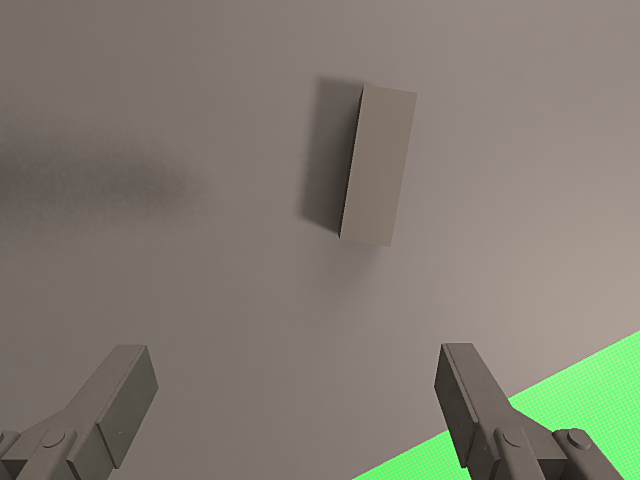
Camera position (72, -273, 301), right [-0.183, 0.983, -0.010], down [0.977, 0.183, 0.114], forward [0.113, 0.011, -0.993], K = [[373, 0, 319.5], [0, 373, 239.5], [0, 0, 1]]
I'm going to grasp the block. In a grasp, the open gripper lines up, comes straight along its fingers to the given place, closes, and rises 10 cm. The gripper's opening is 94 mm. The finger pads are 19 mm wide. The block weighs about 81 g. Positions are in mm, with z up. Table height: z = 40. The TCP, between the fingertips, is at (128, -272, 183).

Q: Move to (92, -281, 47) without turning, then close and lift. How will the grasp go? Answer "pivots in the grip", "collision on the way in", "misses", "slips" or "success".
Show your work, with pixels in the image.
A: Open fingertips: (237, 224) and (375, 223)
Their height above the table: 7 mm
Way in: a finger hits the block at (390, 246).
Answer: collision on the way in
